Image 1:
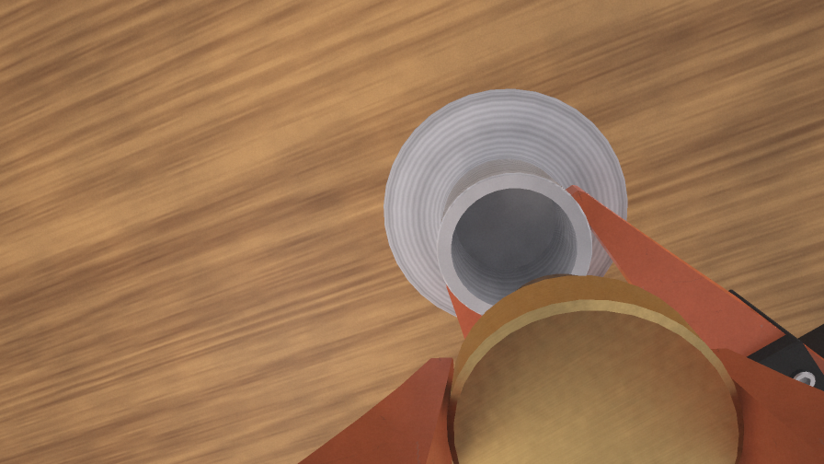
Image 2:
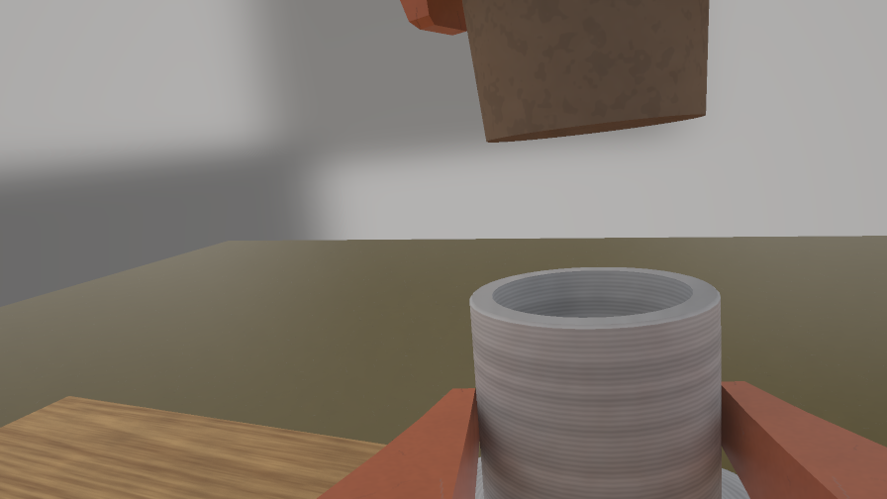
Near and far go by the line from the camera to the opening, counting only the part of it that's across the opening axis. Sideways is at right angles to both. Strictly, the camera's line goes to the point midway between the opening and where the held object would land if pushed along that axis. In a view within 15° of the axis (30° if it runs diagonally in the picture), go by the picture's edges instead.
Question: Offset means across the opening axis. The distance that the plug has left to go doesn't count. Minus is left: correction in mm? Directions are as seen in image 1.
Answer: -3.2 mm

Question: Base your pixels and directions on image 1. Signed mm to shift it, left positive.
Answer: 3.2 mm

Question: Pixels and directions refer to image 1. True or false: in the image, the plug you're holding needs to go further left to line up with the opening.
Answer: True

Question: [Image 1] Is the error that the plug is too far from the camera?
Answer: Yes

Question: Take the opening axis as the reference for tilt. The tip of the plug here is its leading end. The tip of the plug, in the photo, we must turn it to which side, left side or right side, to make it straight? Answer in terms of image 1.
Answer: left

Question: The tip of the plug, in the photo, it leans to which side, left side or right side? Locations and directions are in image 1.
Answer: right
